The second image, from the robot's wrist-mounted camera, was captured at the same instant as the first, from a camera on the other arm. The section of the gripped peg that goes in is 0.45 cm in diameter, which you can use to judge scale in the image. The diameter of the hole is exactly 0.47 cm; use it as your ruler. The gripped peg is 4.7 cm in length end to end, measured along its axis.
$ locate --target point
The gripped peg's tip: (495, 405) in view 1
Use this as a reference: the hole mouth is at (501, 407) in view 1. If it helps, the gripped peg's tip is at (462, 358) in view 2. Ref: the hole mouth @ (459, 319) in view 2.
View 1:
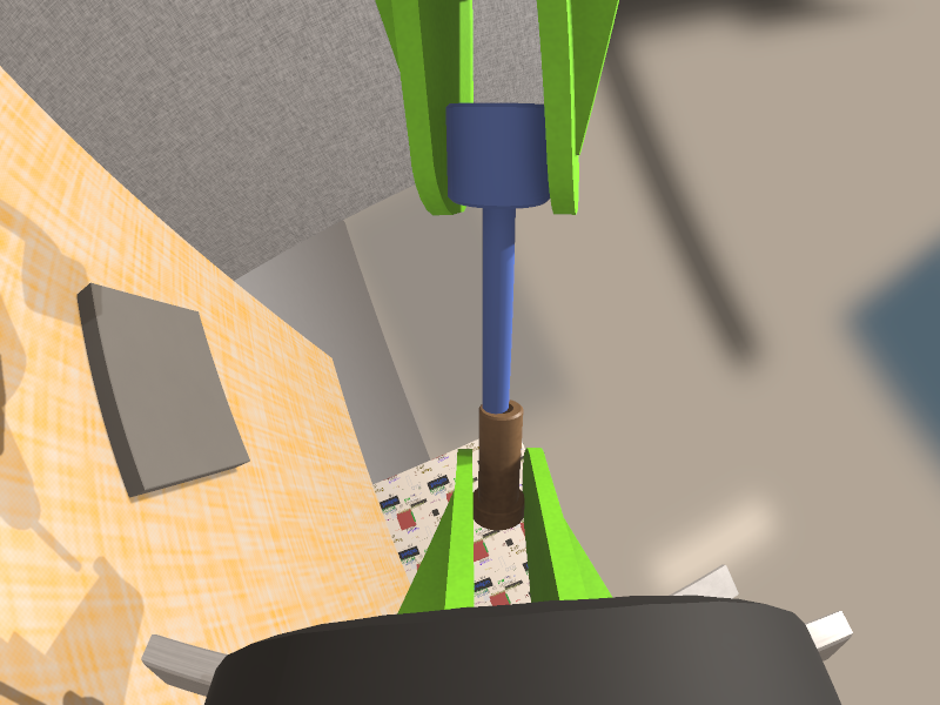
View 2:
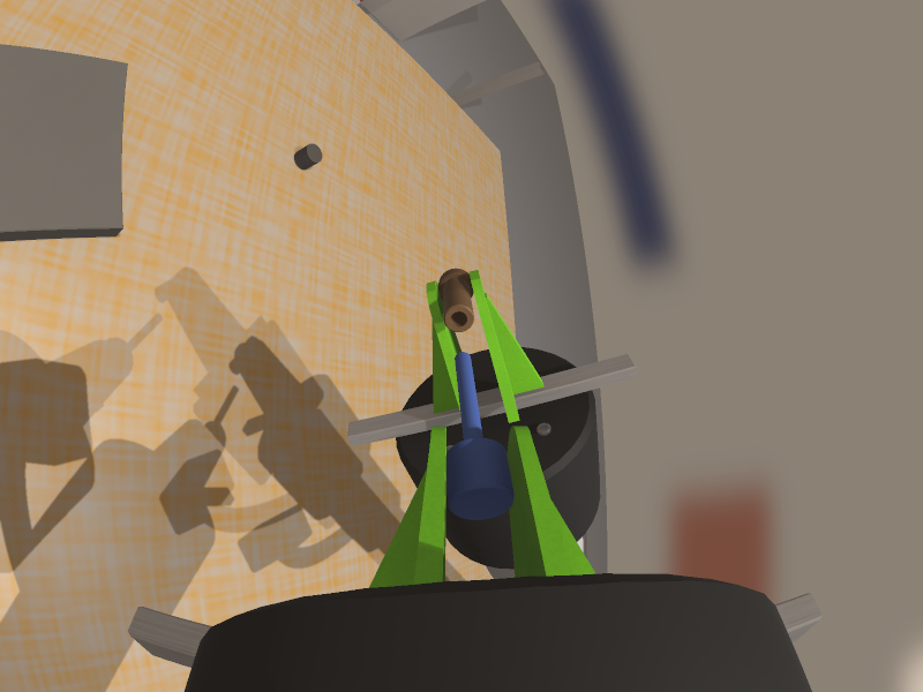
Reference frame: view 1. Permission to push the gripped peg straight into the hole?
Not yet. Tilt the gripped peg's rear end 9° to the far side, pivoting on its tip. Move the gripped peg 1.0 mm right and 9.4 mm to the far side. Then push it straight in.
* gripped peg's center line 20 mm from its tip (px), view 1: (497, 295)
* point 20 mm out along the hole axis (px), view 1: (502, 305)
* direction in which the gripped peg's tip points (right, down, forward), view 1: [0.01, 0.87, 0.49]
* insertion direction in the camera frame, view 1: [0.01, 0.94, 0.34]
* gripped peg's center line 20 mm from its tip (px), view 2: (469, 410)
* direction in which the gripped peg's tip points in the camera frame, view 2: [-0.08, -0.59, 0.80]
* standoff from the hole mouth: 5.4 mm
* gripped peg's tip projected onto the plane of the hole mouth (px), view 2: (461, 348)
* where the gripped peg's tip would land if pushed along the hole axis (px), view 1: (494, 433)
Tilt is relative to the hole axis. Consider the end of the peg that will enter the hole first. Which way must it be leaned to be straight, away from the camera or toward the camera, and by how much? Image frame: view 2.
Away from the camera, 9°
